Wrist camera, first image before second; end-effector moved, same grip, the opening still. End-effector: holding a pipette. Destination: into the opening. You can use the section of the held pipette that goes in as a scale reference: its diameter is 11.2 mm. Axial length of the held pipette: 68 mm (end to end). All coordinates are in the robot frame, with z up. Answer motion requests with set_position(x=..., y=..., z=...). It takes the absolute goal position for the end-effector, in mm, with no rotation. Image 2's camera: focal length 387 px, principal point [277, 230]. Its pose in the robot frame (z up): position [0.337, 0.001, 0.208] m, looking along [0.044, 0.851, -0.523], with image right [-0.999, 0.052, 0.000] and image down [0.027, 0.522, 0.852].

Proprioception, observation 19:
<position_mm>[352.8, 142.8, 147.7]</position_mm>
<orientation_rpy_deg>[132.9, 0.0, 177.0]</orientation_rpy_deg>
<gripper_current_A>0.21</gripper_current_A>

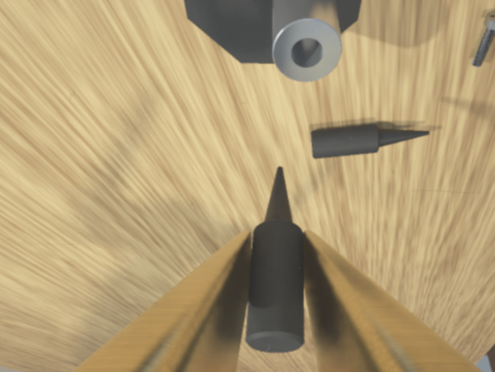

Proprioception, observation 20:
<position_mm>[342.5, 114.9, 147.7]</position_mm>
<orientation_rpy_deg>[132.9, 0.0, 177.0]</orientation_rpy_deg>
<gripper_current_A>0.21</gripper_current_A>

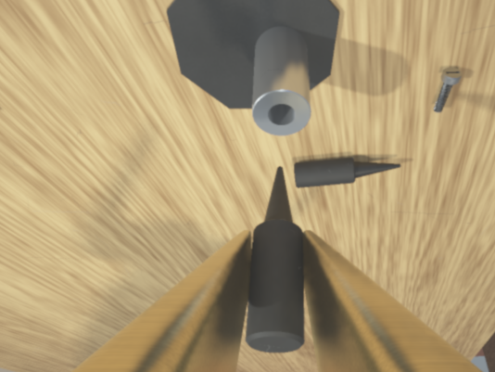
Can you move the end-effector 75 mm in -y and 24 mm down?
set_position(x=342.5, y=39.9, z=123.7)
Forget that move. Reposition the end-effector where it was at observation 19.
set_position(x=352.8, y=142.8, z=147.7)
